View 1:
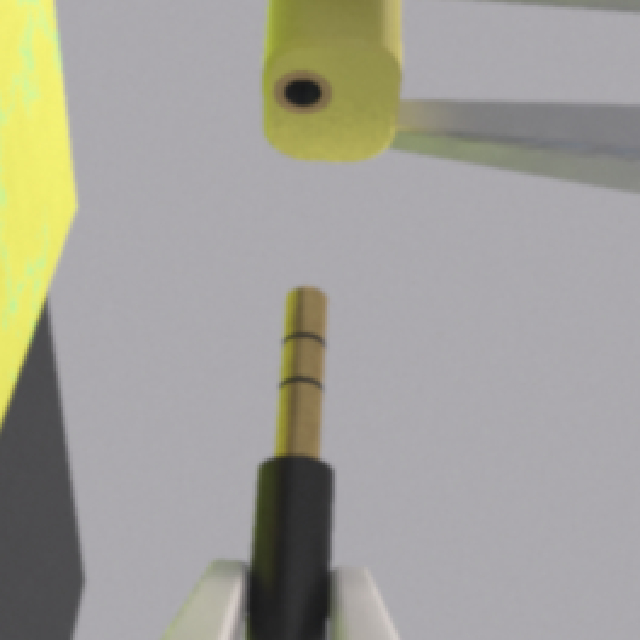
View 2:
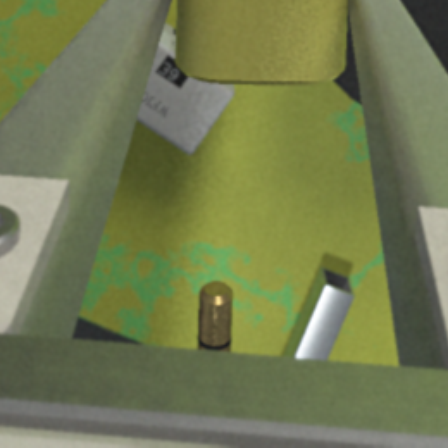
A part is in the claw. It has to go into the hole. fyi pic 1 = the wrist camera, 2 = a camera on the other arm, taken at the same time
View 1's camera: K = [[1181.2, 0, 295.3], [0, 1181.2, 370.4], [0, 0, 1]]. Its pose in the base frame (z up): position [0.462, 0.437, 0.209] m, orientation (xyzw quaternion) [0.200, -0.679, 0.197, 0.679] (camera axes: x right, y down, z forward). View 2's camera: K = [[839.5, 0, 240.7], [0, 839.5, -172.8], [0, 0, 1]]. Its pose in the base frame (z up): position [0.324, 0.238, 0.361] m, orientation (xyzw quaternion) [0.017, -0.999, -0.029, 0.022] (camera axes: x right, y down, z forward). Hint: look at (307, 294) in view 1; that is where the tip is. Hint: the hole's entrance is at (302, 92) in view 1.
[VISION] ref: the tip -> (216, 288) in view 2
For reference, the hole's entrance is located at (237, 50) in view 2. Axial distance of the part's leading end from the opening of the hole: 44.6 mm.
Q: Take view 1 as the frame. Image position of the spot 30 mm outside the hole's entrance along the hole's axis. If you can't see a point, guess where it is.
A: (296, 228)
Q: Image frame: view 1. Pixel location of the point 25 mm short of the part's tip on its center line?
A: (298, 440)
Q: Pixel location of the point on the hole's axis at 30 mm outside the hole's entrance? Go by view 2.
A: (232, 207)
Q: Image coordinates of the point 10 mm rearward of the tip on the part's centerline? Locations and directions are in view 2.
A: (214, 338)
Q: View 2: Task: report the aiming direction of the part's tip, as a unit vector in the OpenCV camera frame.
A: [0.03, -0.99, -0.11]
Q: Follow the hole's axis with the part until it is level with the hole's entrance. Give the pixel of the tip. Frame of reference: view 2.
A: (224, 54)
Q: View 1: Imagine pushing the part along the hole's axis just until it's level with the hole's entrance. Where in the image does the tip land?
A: (315, 82)
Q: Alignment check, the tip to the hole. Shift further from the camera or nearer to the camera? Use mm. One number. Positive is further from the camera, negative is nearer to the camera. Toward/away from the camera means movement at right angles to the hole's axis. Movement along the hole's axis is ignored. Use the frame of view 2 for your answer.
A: +2
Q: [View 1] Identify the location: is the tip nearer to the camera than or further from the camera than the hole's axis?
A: nearer
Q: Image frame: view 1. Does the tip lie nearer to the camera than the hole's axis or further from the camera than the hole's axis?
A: nearer
